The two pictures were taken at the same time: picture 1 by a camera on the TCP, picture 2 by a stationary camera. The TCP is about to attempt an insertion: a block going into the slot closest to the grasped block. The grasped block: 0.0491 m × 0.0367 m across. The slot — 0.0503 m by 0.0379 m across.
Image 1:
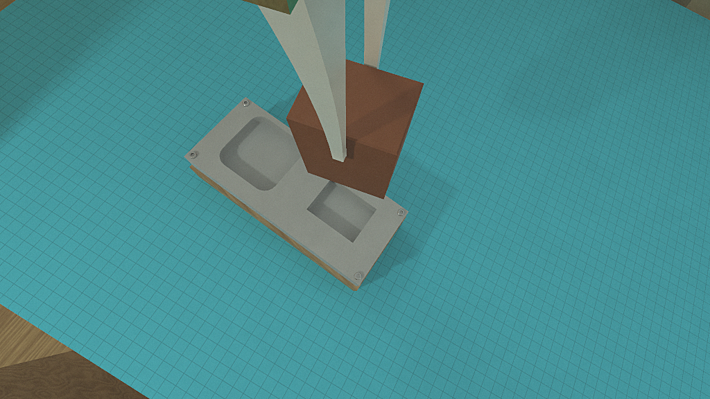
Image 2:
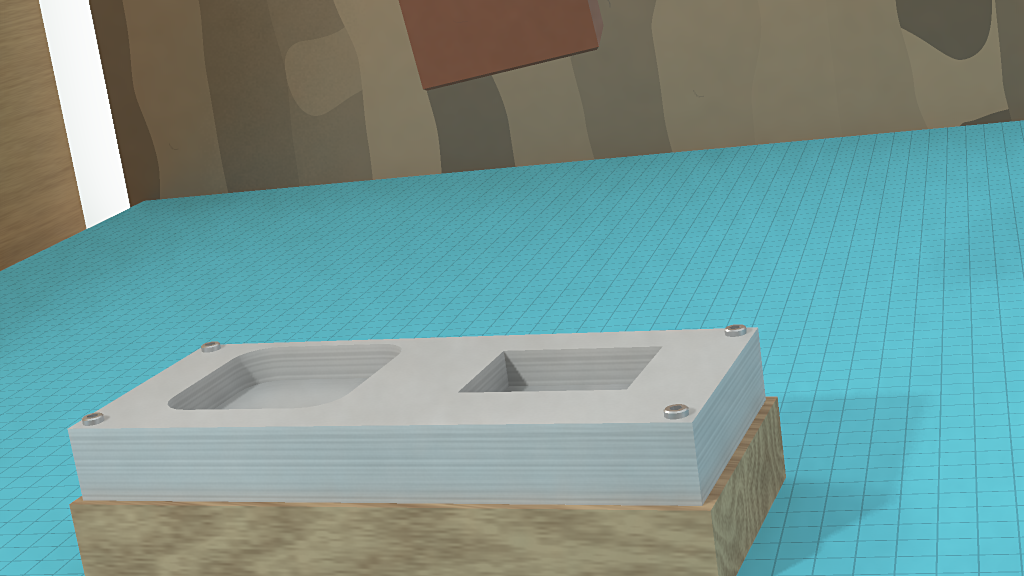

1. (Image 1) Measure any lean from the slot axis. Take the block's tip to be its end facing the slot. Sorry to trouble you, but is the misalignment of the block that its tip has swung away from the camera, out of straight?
Yes
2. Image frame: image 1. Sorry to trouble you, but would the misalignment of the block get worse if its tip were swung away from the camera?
Yes
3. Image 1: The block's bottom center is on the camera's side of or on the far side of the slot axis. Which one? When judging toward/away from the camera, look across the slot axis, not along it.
Far side
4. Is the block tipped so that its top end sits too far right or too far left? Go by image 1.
left
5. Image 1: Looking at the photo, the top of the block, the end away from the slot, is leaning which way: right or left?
left
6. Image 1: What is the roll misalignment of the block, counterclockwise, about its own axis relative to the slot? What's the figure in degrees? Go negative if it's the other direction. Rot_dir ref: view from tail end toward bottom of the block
14.6
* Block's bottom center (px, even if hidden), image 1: (355, 160)
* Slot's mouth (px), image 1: (342, 209)
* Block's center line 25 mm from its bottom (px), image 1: (356, 141)
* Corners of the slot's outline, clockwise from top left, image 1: (332, 177), (376, 209), (352, 242), (306, 209)
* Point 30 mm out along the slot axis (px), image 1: (345, 199)
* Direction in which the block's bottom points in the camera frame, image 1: [0.00, 0.28, 0.96]
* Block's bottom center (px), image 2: (516, 59)
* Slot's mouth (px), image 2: (561, 369)
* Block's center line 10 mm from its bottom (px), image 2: (507, 24)
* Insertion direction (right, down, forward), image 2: [0.14, 0.96, 0.25]
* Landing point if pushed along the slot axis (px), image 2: (558, 361)
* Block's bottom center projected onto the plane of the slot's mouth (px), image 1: (343, 201)
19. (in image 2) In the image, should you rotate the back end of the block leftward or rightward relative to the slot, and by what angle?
Rightward, 6.5°
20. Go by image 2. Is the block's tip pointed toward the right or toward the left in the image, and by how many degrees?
Toward the right, 6.5°
